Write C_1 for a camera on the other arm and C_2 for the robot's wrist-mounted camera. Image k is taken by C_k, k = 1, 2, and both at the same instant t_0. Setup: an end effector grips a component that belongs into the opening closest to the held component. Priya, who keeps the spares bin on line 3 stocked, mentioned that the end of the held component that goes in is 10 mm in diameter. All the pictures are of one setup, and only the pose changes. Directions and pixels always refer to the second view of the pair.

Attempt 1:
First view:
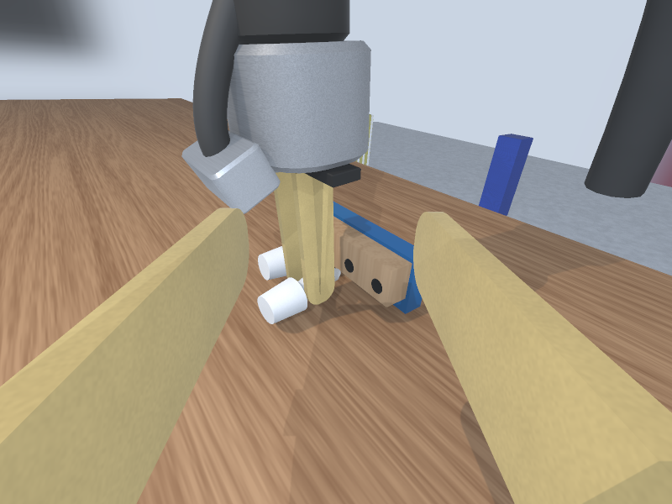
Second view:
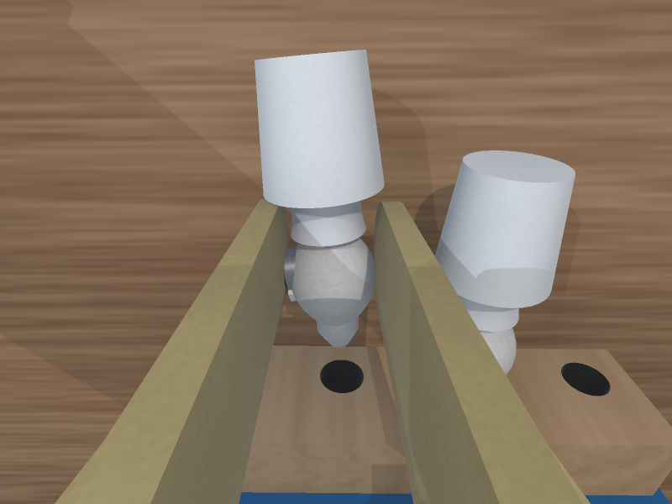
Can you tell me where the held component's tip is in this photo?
(339, 341)
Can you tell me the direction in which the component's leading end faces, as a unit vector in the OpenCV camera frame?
[0.09, 0.90, 0.43]

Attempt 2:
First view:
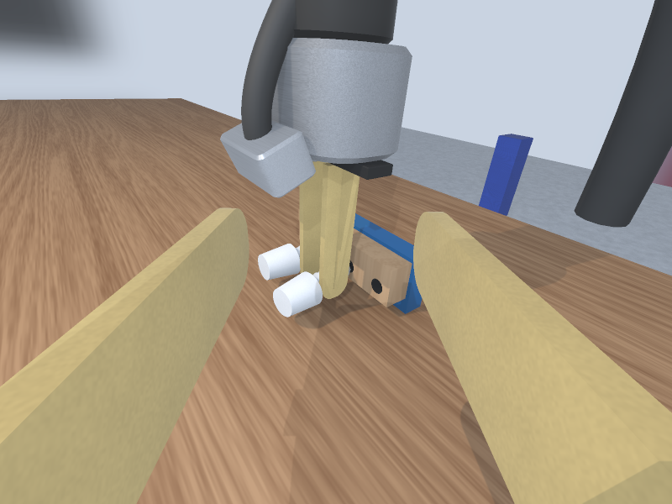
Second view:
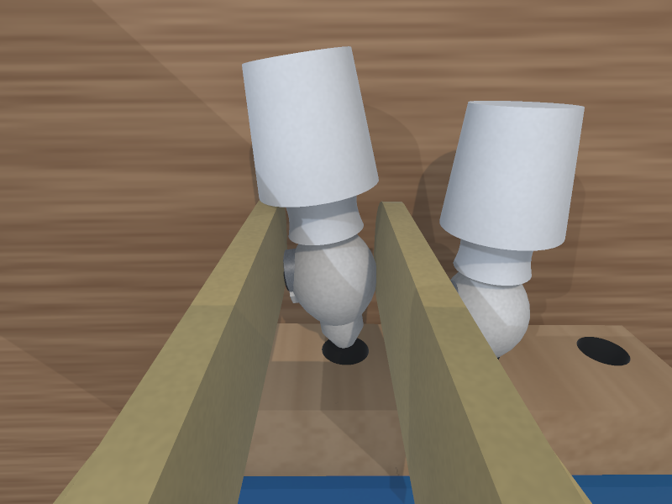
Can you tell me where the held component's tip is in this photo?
(344, 341)
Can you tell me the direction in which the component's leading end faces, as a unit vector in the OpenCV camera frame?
[0.15, 0.90, 0.41]

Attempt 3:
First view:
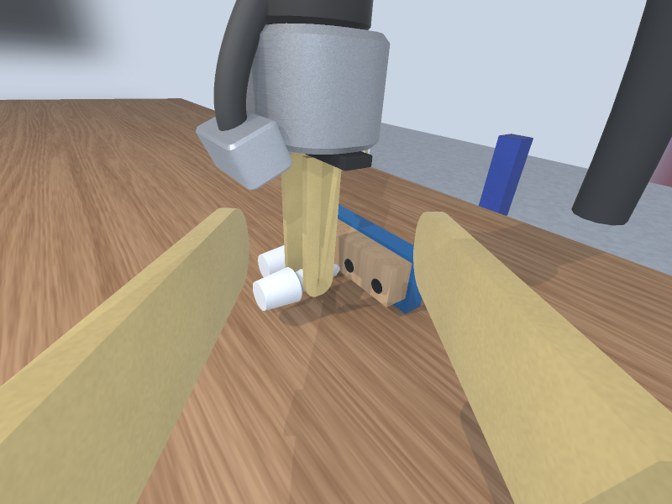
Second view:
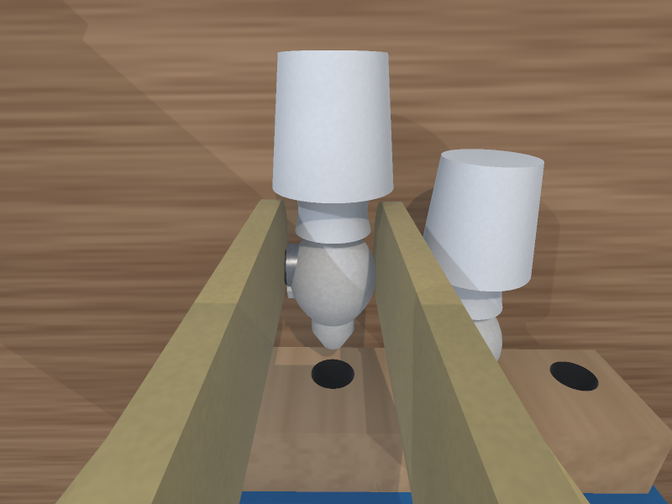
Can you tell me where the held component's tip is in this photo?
(332, 343)
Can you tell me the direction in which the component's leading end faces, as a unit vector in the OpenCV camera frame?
[0.00, 0.91, 0.40]

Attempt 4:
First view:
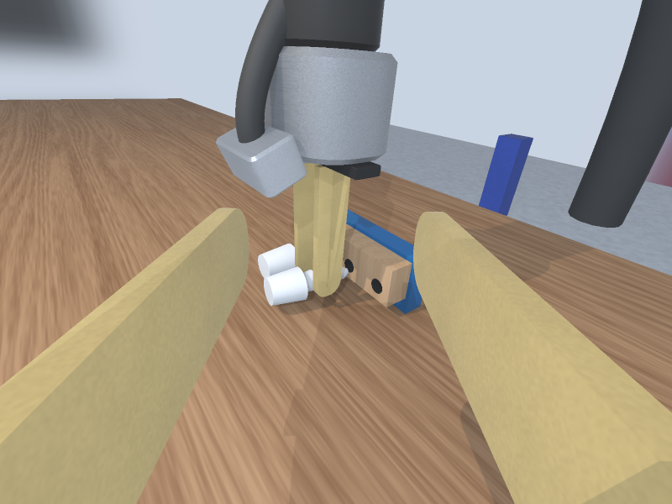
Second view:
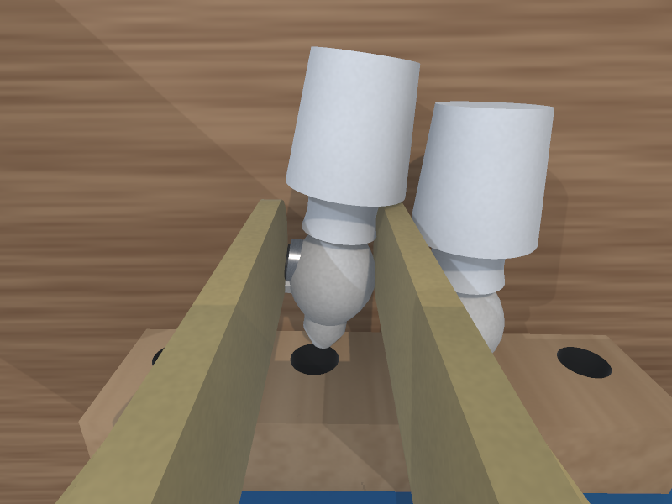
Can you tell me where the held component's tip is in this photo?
(322, 342)
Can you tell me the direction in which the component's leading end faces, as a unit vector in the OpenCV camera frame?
[-0.14, 0.90, 0.40]

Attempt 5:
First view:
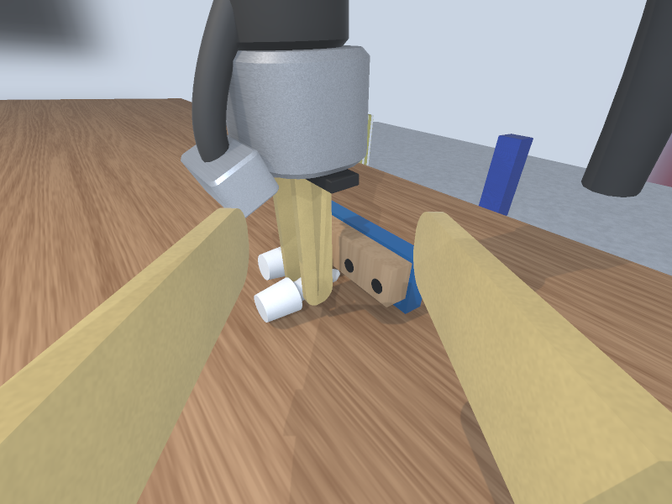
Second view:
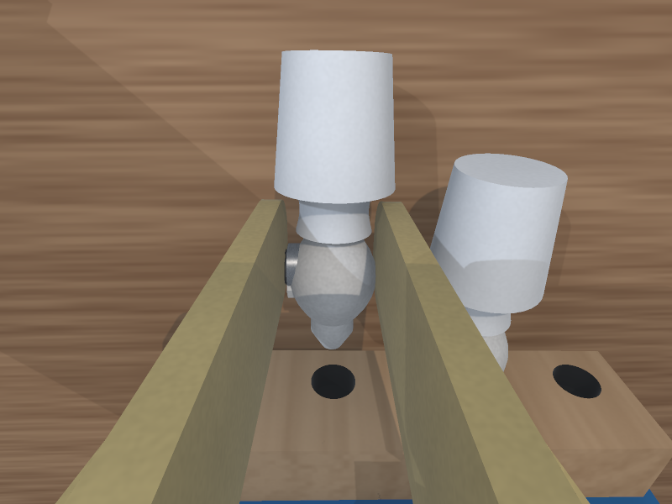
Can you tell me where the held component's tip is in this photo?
(331, 343)
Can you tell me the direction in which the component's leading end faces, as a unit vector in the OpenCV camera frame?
[-0.02, 0.91, 0.41]

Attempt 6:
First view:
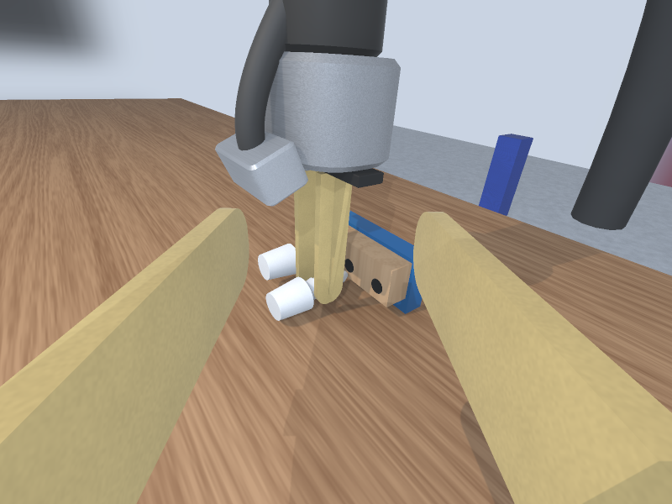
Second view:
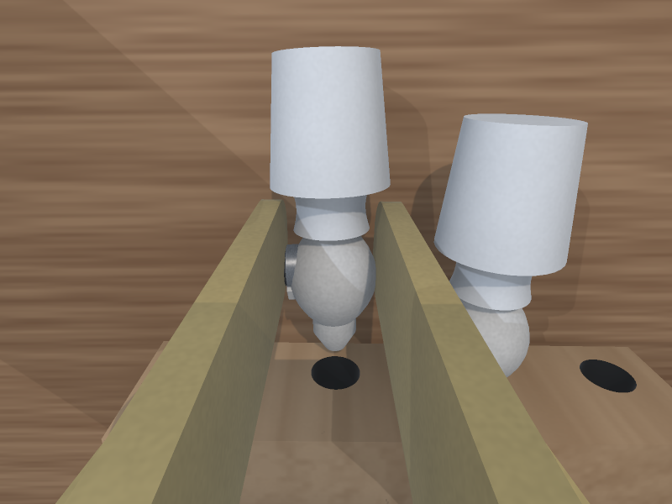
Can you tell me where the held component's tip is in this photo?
(335, 345)
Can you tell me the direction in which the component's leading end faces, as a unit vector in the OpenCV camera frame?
[0.03, 0.93, 0.37]
